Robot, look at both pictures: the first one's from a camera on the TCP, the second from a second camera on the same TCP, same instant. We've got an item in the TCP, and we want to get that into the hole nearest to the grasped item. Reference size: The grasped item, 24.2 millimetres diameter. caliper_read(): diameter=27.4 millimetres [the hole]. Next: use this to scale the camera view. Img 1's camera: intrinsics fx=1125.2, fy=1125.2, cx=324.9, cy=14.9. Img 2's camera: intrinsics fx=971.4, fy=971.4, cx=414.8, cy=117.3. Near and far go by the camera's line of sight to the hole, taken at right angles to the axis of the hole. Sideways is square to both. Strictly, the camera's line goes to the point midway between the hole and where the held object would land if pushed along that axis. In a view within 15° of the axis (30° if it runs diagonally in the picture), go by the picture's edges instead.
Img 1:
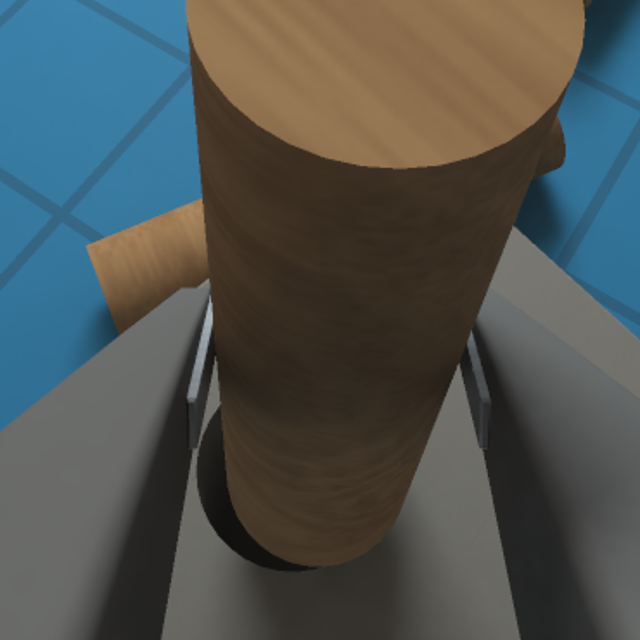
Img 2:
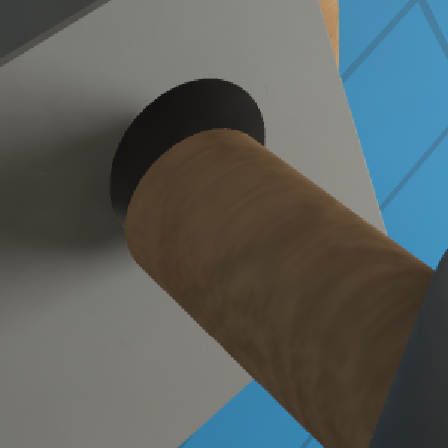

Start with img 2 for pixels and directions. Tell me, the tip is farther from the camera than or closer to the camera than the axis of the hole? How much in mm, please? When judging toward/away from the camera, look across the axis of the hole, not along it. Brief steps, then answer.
Img 2: tip at [201, 204], hole at [192, 163]
Img 1: tip at [317, 467], hole at [294, 465]
Let g be the gap along the axis, d the offset away from img 2's camera, and s the offset downward in img 2
s ≈ 4.1 mm
In img 2 it looks 4.6 mm out along the axis: 0.68 g + 0.74 d - 0.01 s = 4.6
In img 1 it looks -0.6 mm out along the axis: 0.27 g + 0.82 d - 0.51 s = -0.6
Solving: g = 7.6 mm, d = -0.7 mm
=> 0.7 mm closer

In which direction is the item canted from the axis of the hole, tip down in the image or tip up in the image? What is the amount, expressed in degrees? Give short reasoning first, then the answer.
Tip at [201, 204]
30 mm back along its center line: [331, 314]
If it were straight, that would be at [335, 304]
The difference has a component of 10.4 px down in the image
At about 8.08 px/mm, that's 10.4 / 8.08 = 1.3 mm
Its back end leans asin(1.3 / 30) = 2° that way, so its tip points up in the image
=> 2° up
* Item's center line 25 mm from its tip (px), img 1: [326, 406]
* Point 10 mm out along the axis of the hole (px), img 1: [292, 443]
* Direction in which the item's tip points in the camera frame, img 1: [-0.05, 0.60, 0.80]
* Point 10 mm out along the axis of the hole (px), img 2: [230, 190]
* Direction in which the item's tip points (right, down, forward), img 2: [-0.68, -0.41, 0.61]
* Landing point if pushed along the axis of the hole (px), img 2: [172, 182]
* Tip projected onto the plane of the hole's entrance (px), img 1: [317, 483]
